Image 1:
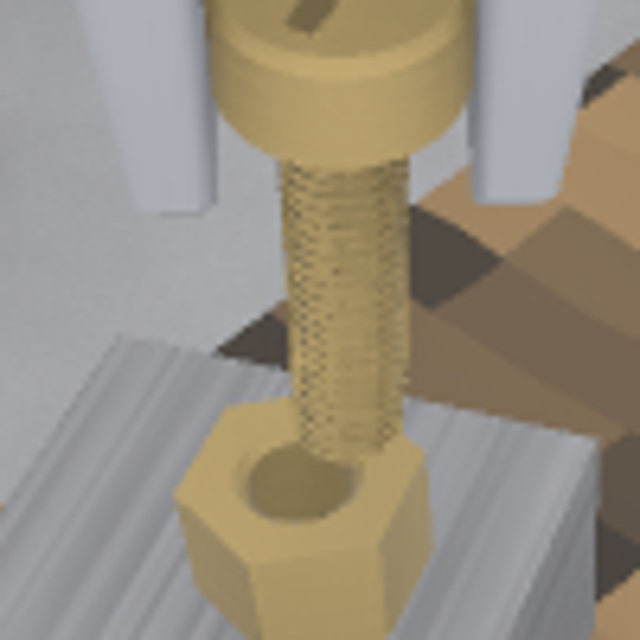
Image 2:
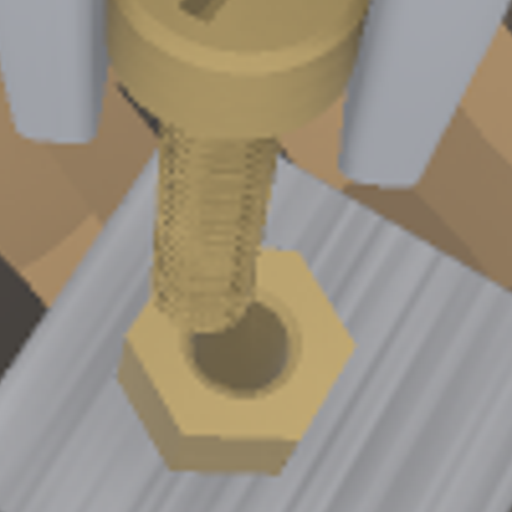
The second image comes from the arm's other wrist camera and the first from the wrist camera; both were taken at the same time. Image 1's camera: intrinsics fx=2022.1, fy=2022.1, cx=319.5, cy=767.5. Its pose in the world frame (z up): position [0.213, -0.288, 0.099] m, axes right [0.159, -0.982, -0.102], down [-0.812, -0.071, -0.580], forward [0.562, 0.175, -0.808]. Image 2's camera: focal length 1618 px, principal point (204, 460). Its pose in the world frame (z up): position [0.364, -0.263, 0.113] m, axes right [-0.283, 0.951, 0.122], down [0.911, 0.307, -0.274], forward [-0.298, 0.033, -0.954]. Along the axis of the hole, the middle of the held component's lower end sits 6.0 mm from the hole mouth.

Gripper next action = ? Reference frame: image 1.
Swing the held component's upper end 3.7° left and 6.9° away from the camera, pivoting on its tip. Move the held component 4.1 mm left and 1.6 mm away from the camera. Then push it straight in.
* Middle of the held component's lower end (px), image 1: (348, 422)
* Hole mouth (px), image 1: (299, 473)
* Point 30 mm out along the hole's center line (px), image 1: (246, 136)
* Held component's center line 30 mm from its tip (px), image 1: (342, 94)
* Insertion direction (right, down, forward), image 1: [0.10, 0.58, 0.81]
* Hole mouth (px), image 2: (241, 340)
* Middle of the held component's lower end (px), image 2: (201, 291)
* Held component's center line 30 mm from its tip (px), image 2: (230, 50)
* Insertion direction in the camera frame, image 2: [-0.12, 0.27, 0.95]
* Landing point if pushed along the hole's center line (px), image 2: (192, 318)
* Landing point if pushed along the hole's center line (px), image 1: (356, 481)

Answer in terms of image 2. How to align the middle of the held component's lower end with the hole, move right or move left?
Right
